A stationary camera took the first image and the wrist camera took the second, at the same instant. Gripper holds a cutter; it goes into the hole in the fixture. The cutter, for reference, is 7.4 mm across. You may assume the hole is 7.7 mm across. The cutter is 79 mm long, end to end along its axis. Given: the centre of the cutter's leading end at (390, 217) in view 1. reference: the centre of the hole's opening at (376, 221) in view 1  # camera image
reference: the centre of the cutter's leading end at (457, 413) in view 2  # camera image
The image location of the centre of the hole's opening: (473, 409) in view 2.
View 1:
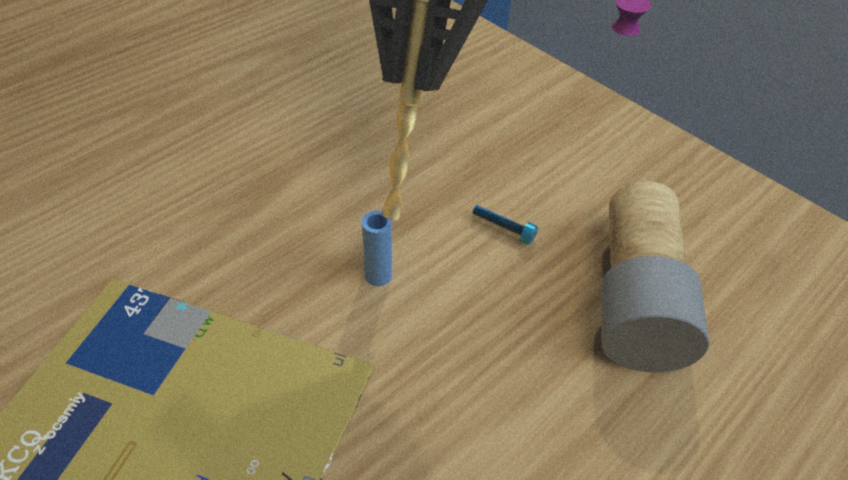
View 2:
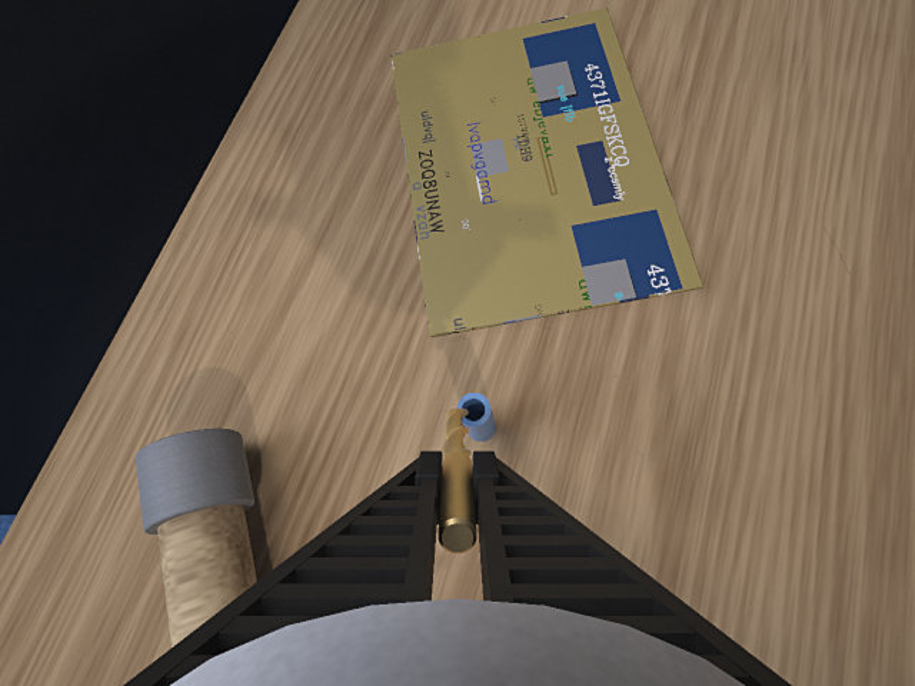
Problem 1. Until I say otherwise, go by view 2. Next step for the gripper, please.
Swing the cutter's back end 6 deg left and 29 deg up in the image, pivoting on its bottom. Shift the cutter 5.2 mm right and 1.8 mm up in the image. Then slide it straight in.

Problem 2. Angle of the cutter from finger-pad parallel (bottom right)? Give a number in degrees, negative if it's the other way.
0
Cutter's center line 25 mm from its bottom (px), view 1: (400, 154)
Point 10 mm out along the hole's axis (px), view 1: (376, 203)
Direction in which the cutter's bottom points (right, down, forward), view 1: [-0.16, 0.93, 0.34]
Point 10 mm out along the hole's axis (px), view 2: (471, 402)
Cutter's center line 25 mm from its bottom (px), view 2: (457, 438)
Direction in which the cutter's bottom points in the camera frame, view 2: [0.00, -0.17, 0.99]
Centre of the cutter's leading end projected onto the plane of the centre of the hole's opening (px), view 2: (458, 415)
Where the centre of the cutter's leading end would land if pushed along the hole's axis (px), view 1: (390, 223)
